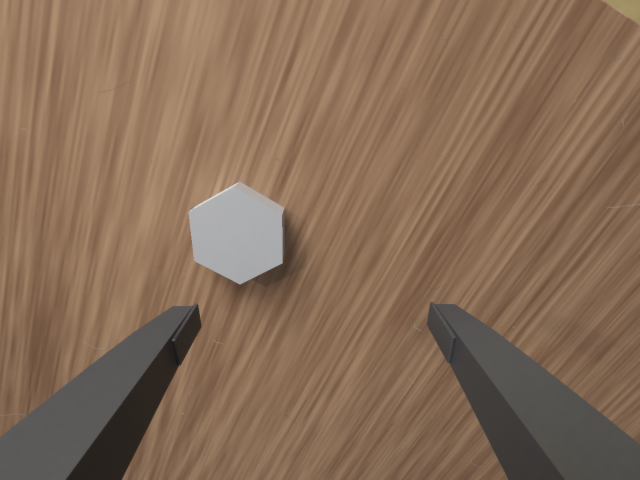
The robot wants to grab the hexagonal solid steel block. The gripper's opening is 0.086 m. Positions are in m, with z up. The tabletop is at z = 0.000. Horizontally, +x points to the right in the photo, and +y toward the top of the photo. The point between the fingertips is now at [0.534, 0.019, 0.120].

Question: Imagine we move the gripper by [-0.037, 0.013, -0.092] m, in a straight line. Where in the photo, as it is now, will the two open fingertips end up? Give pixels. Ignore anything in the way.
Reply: [188, 212] and [324, 212]

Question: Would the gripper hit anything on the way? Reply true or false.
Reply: false

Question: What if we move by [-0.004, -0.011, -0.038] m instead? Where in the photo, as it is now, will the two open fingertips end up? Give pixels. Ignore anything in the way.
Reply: [221, 289] and [392, 288]

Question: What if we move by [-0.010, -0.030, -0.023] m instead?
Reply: [203, 341] and [383, 339]

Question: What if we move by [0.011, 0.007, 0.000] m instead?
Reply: [227, 298] and [460, 297]

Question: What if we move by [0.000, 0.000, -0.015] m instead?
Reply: [212, 294] and [416, 292]

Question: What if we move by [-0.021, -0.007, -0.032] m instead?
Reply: [180, 288] and [360, 287]

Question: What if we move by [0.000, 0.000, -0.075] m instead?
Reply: [242, 242] and [386, 241]

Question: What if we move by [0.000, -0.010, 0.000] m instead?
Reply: [203, 337] and [424, 335]

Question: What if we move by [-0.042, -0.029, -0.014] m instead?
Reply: [125, 352] and [317, 351]
